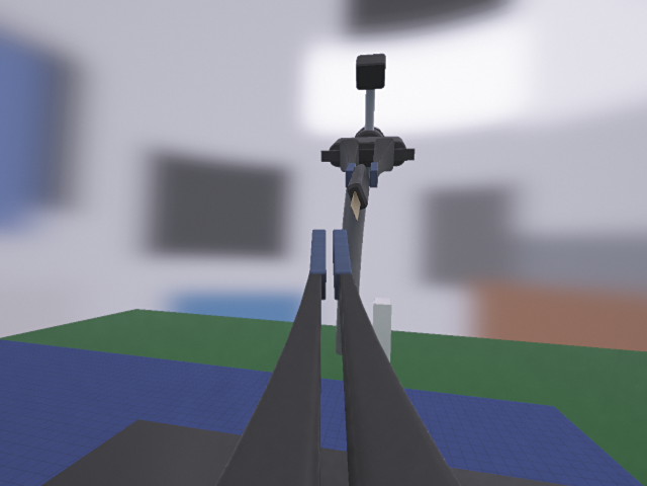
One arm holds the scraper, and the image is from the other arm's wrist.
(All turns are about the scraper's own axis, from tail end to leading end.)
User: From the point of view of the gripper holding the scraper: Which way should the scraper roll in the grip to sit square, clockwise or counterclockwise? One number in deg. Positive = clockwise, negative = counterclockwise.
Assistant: -20.8

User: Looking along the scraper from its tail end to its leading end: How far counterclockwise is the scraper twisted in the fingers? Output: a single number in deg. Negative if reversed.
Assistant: -20.8
